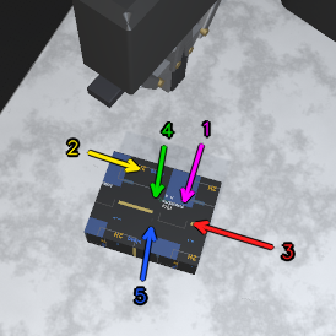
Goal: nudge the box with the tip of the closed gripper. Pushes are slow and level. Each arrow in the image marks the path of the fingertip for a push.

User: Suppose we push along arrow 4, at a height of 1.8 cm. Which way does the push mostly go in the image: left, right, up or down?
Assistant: down

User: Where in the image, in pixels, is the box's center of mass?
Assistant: (153, 212)

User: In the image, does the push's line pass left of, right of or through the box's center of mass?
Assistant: Through it

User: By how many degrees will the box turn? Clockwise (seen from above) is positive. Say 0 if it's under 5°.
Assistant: 0
